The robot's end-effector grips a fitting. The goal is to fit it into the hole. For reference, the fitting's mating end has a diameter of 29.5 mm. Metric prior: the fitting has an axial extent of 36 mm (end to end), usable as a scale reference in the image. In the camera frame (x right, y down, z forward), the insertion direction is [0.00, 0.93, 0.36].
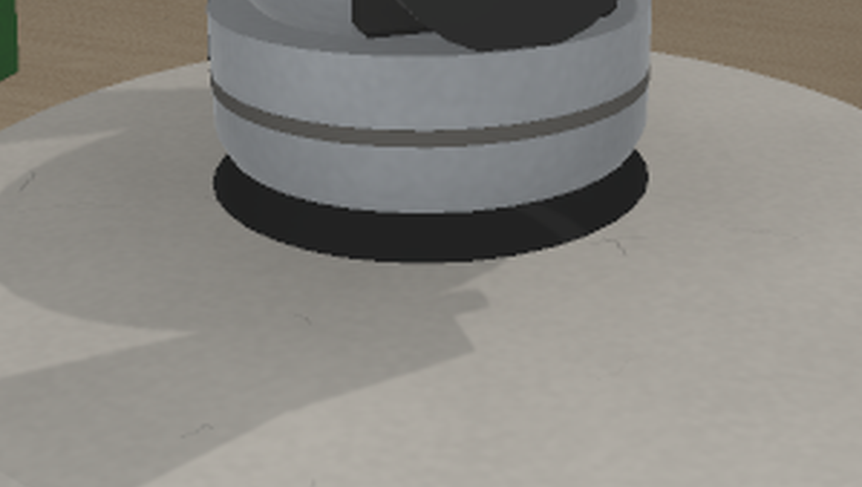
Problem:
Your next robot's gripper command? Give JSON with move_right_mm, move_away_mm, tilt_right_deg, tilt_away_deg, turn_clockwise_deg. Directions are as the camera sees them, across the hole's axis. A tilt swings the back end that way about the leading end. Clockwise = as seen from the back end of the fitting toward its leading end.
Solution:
{"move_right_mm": -0.1, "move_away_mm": -0.3, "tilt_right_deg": 0, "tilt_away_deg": 0, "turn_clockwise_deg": 0}
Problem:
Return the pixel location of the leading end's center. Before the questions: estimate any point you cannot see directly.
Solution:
(431, 130)
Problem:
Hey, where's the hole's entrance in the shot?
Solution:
(430, 167)
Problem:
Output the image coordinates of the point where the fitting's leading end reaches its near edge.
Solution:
(432, 212)
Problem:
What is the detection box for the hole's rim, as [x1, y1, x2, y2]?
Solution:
[213, 97, 648, 262]
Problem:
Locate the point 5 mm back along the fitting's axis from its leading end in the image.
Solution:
(430, 60)
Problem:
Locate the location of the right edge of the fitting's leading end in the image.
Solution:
(632, 127)
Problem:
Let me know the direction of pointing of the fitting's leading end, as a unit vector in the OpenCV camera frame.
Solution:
[0.00, 0.93, 0.36]
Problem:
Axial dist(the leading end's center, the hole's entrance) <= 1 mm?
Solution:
no
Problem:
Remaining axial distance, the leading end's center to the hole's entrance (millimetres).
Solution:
3 mm
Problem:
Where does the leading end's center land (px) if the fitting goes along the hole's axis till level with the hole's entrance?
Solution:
(431, 165)
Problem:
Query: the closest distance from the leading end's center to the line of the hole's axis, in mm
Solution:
0 mm
